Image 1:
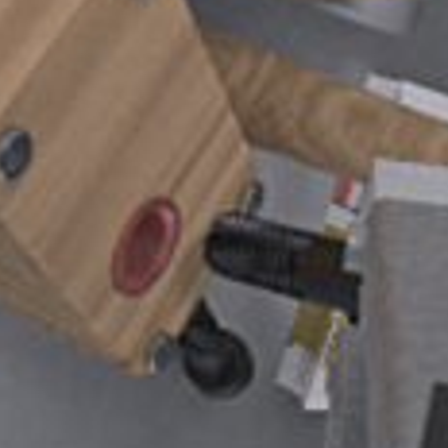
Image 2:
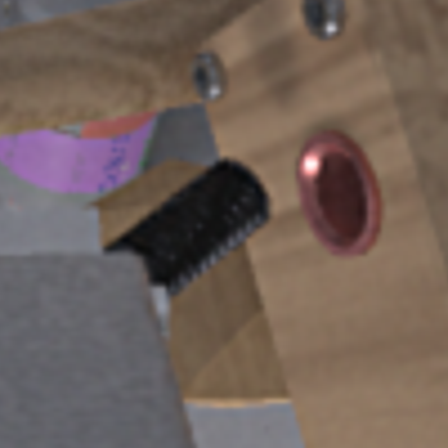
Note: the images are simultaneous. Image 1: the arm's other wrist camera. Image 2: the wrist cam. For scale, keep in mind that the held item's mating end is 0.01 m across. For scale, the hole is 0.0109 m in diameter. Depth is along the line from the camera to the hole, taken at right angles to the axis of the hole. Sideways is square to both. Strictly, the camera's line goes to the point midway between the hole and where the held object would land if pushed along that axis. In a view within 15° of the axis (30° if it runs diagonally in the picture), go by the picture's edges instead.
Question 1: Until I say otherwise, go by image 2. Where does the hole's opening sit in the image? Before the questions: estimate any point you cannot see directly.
(334, 195)

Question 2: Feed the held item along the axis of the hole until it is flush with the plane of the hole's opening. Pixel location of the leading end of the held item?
(296, 175)

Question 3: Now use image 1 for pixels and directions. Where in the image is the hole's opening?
(149, 248)

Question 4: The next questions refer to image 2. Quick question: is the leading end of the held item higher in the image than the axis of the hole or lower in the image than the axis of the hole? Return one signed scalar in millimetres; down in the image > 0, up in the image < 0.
-3.6

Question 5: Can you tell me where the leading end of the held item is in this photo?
(244, 190)

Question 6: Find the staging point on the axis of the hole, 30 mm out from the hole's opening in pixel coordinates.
(114, 256)

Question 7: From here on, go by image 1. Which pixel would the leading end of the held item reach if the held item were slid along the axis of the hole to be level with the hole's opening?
(180, 223)

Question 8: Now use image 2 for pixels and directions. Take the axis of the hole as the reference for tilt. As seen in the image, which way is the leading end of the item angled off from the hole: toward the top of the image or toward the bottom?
top

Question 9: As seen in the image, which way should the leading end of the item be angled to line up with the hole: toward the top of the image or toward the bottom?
bottom

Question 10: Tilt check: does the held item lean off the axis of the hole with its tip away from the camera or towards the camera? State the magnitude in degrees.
away, 2 degrees

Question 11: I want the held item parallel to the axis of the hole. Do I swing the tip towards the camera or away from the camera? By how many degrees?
towards, 2 degrees

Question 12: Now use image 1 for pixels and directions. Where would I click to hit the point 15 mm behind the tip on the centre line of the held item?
(300, 264)

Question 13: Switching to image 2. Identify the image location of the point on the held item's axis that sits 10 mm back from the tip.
(186, 235)

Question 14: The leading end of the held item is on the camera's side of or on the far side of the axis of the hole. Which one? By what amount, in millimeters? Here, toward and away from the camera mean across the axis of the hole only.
far side, 6.8 mm

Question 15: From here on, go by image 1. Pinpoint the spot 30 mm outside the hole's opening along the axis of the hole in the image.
(331, 328)

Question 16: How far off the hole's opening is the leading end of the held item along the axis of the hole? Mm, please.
7.9 mm

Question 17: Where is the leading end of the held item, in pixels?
(224, 243)

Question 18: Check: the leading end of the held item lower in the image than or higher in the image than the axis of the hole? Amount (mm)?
higher, 5.2 mm

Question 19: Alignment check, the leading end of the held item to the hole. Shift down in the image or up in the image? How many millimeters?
down, 5.2 mm

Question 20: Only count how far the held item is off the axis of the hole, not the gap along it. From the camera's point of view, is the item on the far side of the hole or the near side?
The far side

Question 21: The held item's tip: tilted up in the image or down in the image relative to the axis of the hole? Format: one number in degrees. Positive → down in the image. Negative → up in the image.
+5

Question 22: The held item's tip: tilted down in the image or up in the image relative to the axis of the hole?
down
